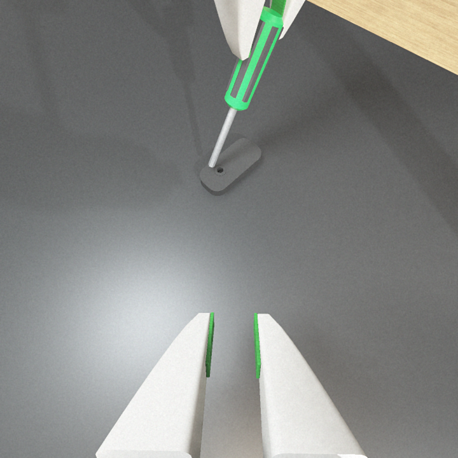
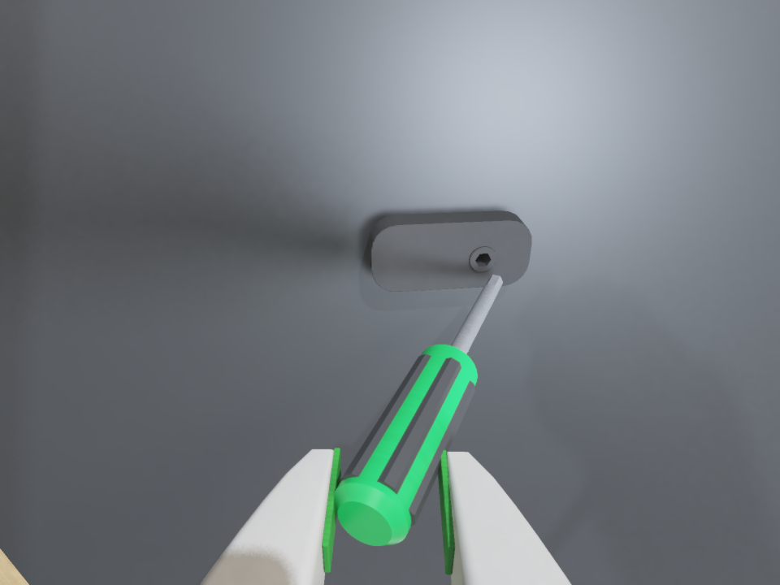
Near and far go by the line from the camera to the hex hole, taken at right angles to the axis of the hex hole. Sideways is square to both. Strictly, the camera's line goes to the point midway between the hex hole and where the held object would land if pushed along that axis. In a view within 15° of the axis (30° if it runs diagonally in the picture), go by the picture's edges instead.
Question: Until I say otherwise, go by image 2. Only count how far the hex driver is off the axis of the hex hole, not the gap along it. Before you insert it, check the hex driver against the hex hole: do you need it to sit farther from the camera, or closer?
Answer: Closer

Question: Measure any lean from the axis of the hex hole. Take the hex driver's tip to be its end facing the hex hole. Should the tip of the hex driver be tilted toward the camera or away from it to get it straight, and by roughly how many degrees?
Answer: Toward the camera, 16°

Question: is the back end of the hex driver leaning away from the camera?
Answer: no

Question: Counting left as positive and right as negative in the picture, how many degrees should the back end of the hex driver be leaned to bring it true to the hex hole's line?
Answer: -25°

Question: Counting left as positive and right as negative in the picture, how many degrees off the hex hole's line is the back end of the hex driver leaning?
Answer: 25°

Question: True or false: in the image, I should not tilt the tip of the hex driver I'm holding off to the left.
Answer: False
